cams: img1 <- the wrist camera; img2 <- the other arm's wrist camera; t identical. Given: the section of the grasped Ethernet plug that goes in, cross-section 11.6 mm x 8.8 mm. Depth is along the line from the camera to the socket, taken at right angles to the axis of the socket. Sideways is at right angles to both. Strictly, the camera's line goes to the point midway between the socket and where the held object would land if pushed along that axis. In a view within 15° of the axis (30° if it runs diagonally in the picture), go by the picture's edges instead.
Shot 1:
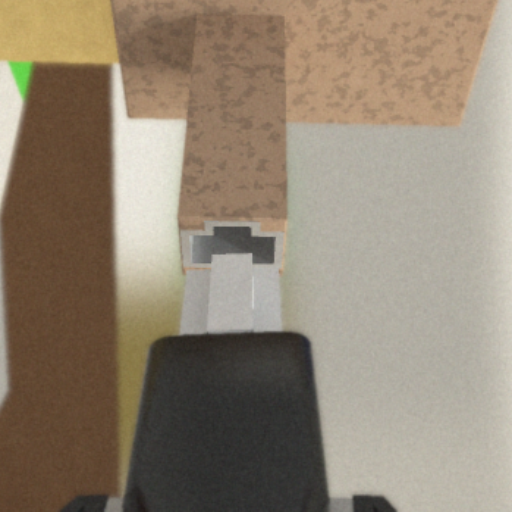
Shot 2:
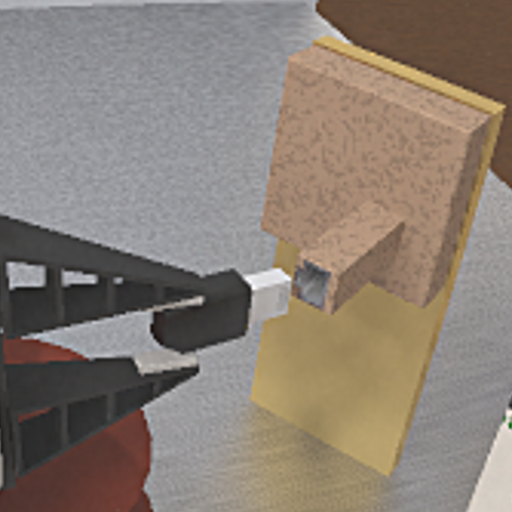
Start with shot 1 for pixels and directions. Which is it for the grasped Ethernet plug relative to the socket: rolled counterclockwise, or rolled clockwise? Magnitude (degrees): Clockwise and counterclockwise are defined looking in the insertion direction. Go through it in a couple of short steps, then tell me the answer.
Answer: Across its tip, its midline runs from [188, 290] to [278, 287]
Matched to the socket, that would run from [188, 288] to [278, 289]
So it's rolled about 3° counterclockwise
So: 3° counterclockwise
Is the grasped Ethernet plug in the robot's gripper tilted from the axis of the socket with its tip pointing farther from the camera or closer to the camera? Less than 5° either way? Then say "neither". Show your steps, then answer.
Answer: If it were straight, the grasped Ethernet plug would be seen about 59° from end-on
It's seen about 36° from end-on
Its tail end leans 59 - 36 = 23° closer to the camera, so its tip points farther from the camera
So: Farther
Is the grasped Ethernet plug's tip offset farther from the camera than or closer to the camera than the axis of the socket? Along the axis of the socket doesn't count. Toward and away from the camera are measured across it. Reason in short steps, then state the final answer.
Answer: Shot 1: tip at [233, 289], socket at [232, 249]
Shot 2: tip at [283, 290], socket at [313, 285]
Let g be the gap along the axis, d the offset away from shot 1's camera, and s the offset to the right in shot 1
s ≈ 0.4 mm
In shot 1 it looks 4.9 mm out along the axis: 0.83 g + 0.56 d = 4.9
In shot 2 it looks -4.3 mm across the axis (down is positive): 0.87 d - 0.49 s = -4.3
Solving: g = 9.1 mm, d = -4.7 mm
So: Closer
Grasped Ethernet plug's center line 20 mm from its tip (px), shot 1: [230, 404]
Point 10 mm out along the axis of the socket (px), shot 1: [229, 314]
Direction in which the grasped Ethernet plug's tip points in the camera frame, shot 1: [-0.04, -0.41, 0.91]
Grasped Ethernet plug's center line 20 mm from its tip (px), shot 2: [224, 306]
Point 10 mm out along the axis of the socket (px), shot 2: [295, 300]
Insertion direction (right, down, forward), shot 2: [0.52, -0.37, 0.77]
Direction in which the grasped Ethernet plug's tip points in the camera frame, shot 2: [0.80, -0.18, 0.57]
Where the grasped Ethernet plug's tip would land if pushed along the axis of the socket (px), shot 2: [300, 277]
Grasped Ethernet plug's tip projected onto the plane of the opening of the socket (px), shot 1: [236, 230]
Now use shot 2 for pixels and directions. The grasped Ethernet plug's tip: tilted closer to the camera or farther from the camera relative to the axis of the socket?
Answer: Closer
